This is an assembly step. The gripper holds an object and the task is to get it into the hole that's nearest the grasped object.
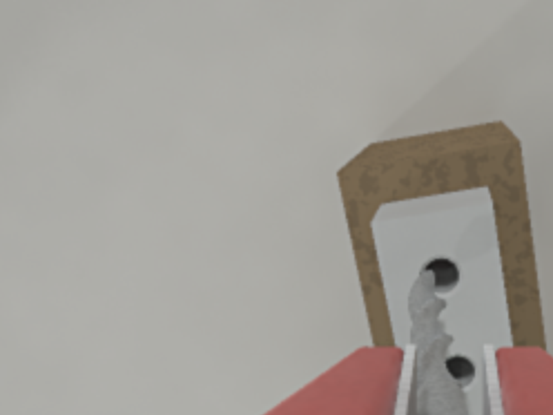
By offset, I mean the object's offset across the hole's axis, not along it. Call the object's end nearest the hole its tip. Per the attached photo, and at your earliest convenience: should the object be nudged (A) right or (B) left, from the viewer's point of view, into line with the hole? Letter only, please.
A
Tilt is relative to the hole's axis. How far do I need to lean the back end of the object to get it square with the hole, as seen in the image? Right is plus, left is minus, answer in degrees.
-4.0°
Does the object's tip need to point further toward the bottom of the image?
Yes
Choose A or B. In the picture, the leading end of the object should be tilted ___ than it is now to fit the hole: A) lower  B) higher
A
